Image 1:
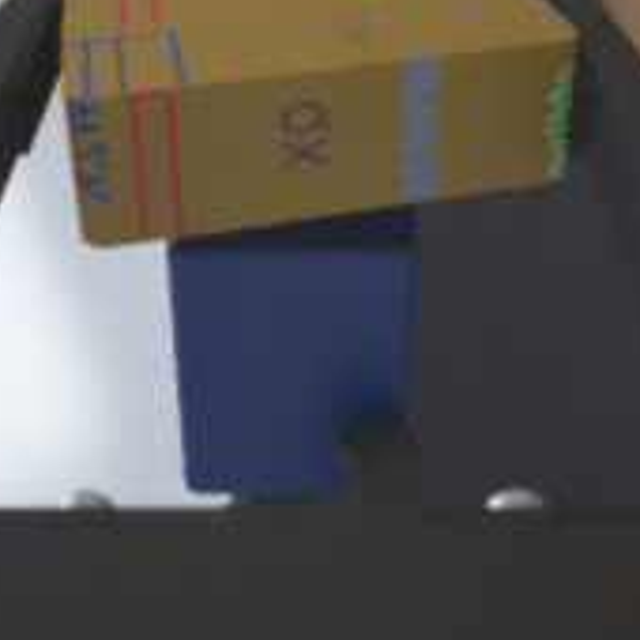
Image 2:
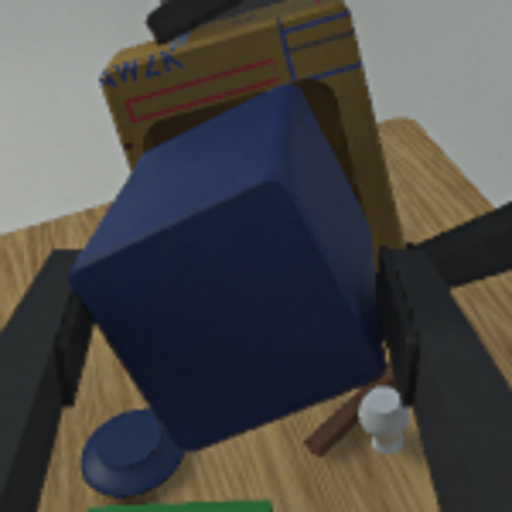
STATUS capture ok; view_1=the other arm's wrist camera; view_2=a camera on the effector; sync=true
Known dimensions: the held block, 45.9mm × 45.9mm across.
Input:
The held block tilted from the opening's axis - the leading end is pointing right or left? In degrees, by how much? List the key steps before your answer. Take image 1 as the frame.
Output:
Leading end at [293, 167]
50 mm back along its center line: [293, 346]
If it were straight, that would be at [298, 363]
The difference has a component of 5.3 px left
At about 4.59 px/mm, that's 5.3 / 4.59 = 1.2 mm
Its back end leans asin(1.2 / 50) = 1° that way, so its leading end points right
Final answer: 1° right
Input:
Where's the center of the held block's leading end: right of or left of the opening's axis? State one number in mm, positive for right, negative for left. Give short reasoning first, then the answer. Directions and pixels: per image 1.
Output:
Leading end at [293, 167], opening at [310, 105]
Gap along the axis ≈ 13.6 mm
Pushed straight in, it lands at [291, 107]
Its miss has a component of 18.6 px left
Scale that way ≈ 5.24 px/mm
Offset = 18.6 / 5.24 = 3.5 mm
Final answer: -3.5
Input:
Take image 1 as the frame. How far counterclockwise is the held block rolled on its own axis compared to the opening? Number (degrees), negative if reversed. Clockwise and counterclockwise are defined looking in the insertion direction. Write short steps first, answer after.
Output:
Across its leading end, its midline runs from [181, 167] to [405, 167]
Matched to the opening, that would run from [181, 182] to [400, 152]
So it's rolled about 12° counterclockwise
Final answer: +12
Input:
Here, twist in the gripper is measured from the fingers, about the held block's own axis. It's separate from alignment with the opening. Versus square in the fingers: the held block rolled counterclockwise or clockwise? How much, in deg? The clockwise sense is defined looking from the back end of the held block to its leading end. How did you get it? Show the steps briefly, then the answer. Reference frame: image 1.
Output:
Across its leading end, its midline runs from [181, 167] to [405, 167]
Square in the fingers, that would run from [189, 203] to [387, 135]
So it's rolled about 28° counterclockwise
Final answer: 28° counterclockwise
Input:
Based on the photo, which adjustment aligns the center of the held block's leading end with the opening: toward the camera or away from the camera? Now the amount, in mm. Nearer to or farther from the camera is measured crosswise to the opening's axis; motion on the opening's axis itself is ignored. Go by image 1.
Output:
0.4 mm away
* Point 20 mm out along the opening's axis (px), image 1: [312, 193]
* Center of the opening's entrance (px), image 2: [258, 192]
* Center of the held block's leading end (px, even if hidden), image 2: [254, 196]
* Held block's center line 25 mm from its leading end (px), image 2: [246, 235]
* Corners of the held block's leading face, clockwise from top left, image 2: [138, 159], [293, 82], [370, 233], [220, 299]
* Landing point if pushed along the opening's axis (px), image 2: [253, 180]
